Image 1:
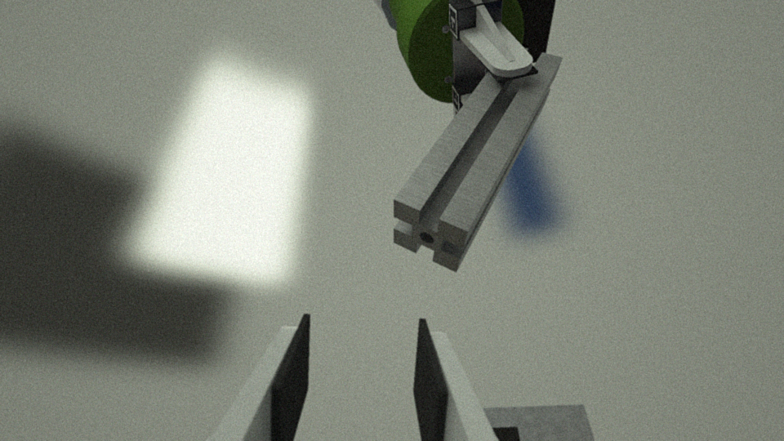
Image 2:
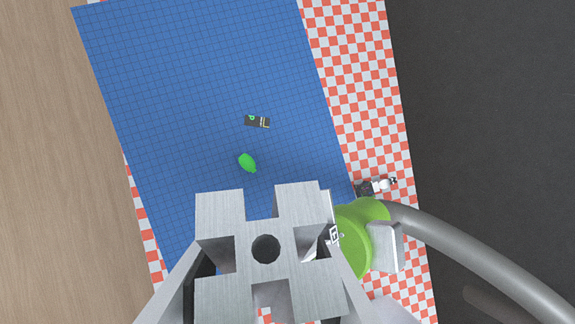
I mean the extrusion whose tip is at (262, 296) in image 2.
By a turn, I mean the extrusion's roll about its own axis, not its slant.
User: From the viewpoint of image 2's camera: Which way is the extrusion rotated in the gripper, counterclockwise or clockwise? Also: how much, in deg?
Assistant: 10° counterclockwise
